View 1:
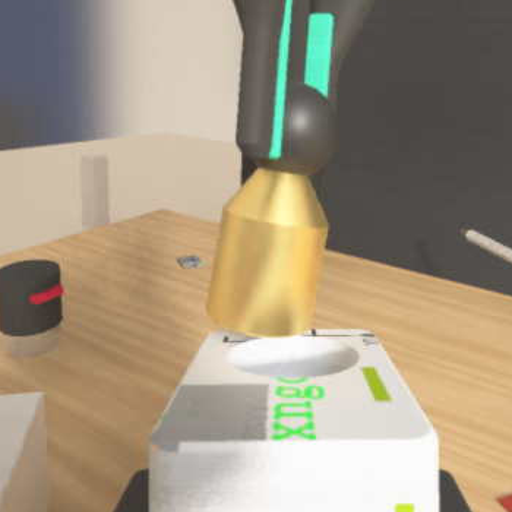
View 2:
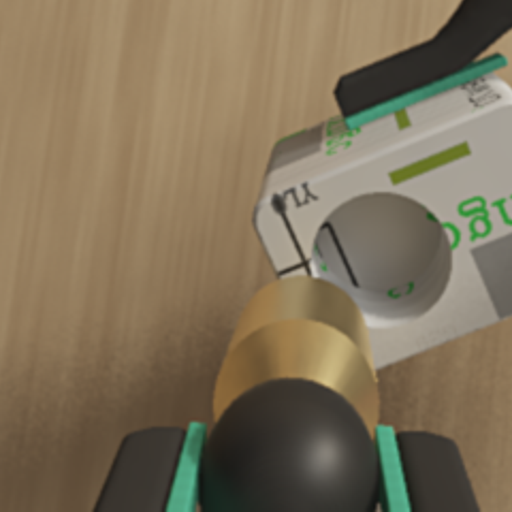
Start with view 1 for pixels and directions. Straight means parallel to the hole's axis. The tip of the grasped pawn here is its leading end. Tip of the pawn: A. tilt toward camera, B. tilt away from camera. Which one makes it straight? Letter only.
A
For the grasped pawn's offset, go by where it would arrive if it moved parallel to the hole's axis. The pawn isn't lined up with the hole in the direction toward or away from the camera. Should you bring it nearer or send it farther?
Nearer
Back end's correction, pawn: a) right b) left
b
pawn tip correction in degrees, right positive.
10
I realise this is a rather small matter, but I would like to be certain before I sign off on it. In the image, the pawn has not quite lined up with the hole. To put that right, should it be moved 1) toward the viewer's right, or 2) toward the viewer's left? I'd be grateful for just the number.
1
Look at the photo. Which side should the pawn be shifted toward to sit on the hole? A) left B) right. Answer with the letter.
B
